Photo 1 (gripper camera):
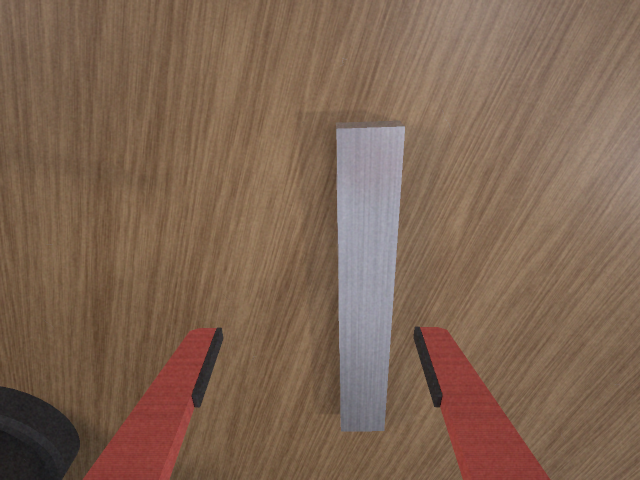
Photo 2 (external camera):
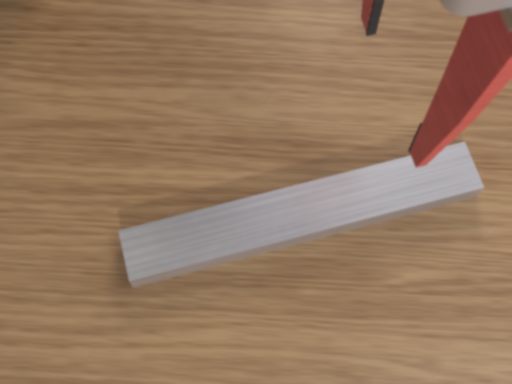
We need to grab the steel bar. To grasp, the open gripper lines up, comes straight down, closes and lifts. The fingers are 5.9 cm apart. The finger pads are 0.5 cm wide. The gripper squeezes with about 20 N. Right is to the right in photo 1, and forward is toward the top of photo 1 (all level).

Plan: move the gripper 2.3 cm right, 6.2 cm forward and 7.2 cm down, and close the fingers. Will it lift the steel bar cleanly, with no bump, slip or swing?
No

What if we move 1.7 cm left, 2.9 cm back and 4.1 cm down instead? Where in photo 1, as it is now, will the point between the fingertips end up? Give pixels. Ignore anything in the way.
[280, 318]

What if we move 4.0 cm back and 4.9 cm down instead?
[319, 327]

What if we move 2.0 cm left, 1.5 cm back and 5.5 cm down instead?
[276, 274]

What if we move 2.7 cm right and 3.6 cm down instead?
[386, 269]

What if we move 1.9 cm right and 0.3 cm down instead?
[377, 325]

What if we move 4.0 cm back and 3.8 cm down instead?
[319, 343]

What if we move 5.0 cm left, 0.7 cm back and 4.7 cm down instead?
[203, 268]
